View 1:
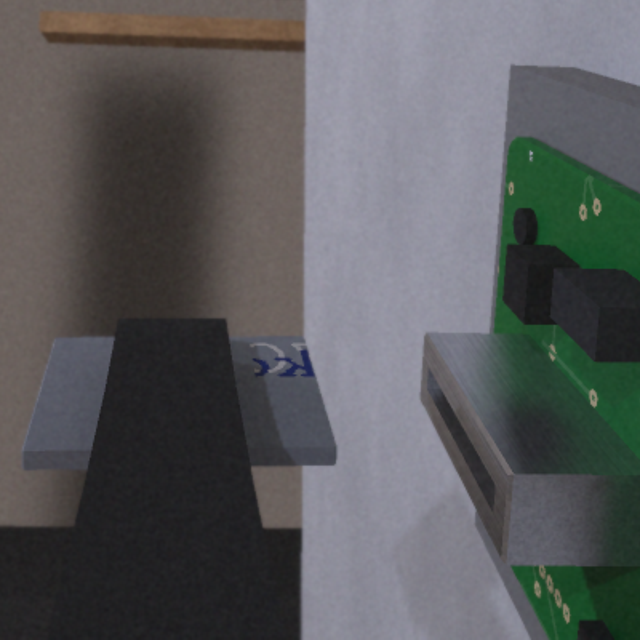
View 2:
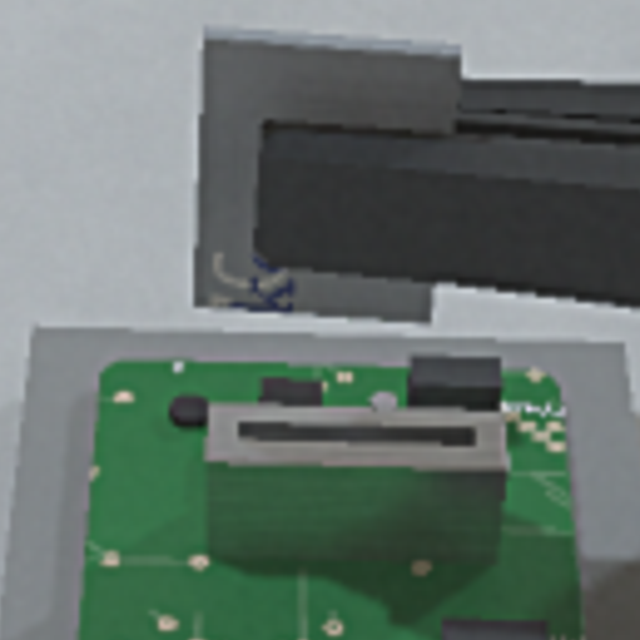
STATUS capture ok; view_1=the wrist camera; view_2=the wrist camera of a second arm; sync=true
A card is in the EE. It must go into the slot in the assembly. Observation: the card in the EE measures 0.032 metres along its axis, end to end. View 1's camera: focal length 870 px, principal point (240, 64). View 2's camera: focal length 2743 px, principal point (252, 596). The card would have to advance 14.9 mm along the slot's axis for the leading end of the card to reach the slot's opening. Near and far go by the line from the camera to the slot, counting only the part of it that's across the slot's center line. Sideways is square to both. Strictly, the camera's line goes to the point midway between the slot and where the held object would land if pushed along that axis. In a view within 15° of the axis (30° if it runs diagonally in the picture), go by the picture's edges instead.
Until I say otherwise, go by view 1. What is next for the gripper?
Turn the card 3 degrees counterclockwise, as seen from its tail end. Move the card 3.8 mm down in the image and 3.9 mm closer to the camera. Then guide it straight in.
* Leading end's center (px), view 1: (318, 393)
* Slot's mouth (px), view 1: (456, 430)
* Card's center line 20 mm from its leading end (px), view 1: (145, 394)
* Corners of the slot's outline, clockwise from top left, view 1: (428, 366), (495, 485), (493, 513), (426, 388)
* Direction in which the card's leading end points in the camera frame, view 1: [1.00, 0.02, 0.07]
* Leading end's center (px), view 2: (312, 310)
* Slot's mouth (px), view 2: (357, 433)
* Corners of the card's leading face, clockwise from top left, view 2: (193, 295), (431, 313), (430, 326), (192, 308)
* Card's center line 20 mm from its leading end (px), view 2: (324, 147)
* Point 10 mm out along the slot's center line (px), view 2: (361, 358)
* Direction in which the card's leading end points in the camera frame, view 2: [-0.05, 0.71, 0.71]
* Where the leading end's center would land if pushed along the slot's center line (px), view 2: (306, 423)
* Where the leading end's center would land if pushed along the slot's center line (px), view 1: (444, 395)
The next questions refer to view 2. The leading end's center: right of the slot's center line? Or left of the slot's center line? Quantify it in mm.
5.3 mm left
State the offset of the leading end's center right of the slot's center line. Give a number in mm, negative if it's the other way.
-5.3
